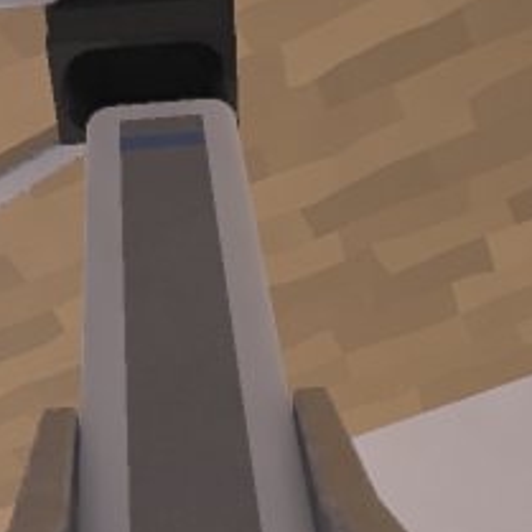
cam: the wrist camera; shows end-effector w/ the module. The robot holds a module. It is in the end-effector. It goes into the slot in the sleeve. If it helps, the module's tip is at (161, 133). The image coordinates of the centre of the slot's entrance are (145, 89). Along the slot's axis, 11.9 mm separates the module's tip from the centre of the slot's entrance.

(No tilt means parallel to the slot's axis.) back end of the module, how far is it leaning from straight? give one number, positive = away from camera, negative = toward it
+9°

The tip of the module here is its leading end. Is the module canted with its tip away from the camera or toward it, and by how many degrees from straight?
Tip toward the camera, 9°

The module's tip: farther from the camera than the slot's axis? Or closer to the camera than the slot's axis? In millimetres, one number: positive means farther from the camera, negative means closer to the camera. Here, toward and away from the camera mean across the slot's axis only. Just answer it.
4

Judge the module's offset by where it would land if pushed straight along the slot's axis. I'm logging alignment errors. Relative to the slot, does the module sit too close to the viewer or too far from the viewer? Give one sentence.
It sits too far from the viewer.
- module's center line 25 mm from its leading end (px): (168, 215)
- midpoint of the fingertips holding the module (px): (186, 429)
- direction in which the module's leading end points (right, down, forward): [-0.06, -0.69, 0.73]
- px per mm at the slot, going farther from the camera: 4.9
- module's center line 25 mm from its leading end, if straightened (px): (167, 196)
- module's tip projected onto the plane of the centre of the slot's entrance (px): (159, 108)
